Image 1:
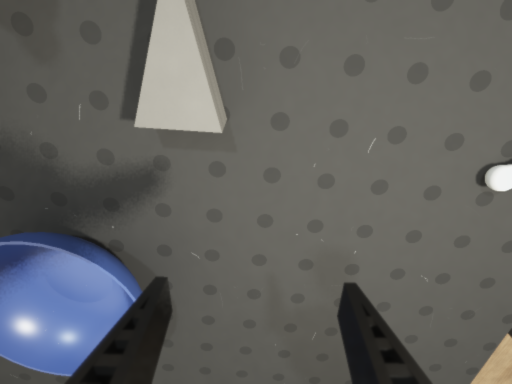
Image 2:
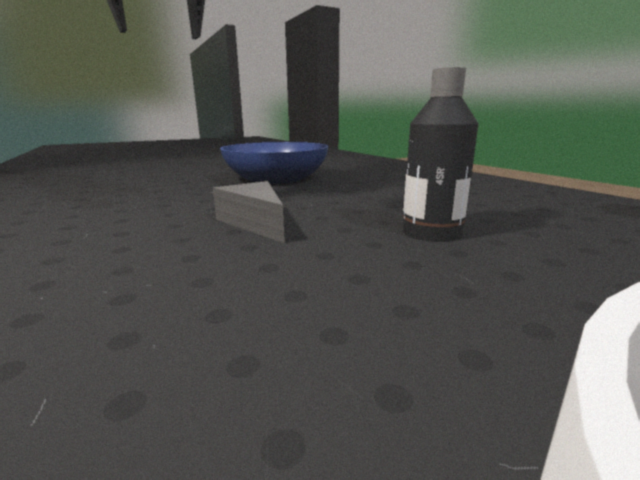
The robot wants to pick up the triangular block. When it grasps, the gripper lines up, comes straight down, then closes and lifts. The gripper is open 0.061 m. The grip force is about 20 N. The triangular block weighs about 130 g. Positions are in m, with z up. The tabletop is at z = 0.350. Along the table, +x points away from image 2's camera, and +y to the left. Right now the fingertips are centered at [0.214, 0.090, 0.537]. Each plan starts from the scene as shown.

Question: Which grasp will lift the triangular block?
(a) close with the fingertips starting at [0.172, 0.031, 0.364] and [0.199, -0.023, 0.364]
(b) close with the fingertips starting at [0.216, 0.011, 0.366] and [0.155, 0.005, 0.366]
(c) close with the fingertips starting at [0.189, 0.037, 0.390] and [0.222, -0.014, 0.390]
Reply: (a)

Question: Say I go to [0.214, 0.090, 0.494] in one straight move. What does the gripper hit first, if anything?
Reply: Nothing

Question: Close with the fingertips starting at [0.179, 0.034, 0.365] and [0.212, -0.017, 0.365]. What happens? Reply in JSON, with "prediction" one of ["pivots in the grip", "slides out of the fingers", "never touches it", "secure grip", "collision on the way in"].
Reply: {"prediction": "secure grip"}

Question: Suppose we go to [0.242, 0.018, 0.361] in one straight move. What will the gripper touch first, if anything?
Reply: The triangular block

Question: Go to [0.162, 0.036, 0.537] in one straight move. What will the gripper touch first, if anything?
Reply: Nothing

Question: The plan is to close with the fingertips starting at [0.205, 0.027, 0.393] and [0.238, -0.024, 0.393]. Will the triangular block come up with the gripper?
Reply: No.

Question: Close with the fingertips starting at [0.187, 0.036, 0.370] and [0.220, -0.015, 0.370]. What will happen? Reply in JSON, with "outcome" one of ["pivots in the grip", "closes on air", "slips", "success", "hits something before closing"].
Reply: {"outcome": "success"}

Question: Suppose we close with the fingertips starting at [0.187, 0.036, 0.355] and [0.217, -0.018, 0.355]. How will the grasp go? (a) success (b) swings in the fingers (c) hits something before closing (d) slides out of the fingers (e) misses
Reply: a

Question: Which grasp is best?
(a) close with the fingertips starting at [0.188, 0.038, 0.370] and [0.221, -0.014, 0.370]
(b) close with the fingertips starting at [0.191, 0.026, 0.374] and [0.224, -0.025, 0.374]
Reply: (a)
